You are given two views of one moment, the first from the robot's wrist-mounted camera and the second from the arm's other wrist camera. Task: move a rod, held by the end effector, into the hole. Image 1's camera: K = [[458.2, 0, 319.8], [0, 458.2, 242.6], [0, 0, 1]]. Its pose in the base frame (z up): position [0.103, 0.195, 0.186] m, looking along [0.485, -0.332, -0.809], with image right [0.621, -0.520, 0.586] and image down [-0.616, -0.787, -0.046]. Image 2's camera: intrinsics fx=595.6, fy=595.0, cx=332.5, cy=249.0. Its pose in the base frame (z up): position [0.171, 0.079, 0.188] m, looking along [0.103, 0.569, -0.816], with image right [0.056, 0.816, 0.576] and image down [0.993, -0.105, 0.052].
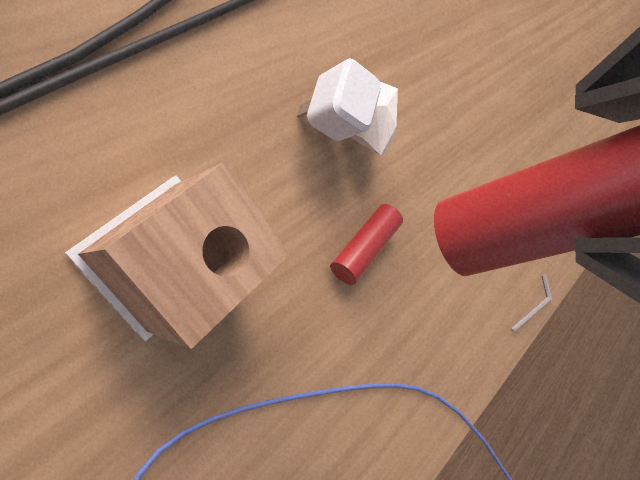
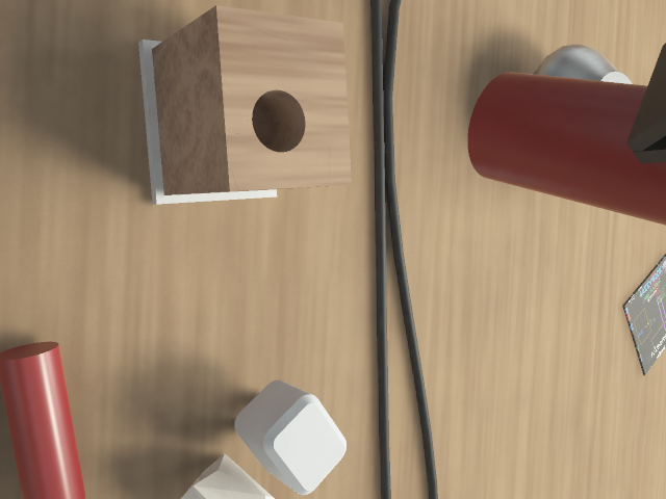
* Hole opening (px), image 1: [226, 251]
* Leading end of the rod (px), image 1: [456, 237]
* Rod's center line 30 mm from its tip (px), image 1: [633, 183]
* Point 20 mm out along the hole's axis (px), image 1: [256, 248]
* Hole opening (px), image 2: [279, 121]
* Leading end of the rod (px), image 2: [501, 126]
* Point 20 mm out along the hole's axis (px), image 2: [322, 110]
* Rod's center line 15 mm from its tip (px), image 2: [597, 144]
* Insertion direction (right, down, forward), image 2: [-0.58, -0.05, 0.82]
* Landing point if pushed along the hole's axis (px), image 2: [255, 162]
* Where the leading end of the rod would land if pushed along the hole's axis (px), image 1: [263, 250]
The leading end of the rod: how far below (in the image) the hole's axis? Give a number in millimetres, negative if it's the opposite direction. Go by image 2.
+9
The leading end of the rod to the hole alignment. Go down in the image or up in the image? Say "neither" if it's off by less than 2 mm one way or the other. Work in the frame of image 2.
Up
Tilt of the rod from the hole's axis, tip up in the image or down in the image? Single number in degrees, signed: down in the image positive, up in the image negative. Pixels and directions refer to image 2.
-16
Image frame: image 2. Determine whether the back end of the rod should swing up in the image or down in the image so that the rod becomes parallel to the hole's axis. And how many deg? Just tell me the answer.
Up, 16°
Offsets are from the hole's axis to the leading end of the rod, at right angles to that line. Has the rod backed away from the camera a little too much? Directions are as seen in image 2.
No
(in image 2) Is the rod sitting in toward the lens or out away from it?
in
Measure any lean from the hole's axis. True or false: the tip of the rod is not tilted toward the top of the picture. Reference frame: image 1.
True
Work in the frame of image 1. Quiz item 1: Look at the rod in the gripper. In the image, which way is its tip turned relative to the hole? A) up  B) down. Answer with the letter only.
B
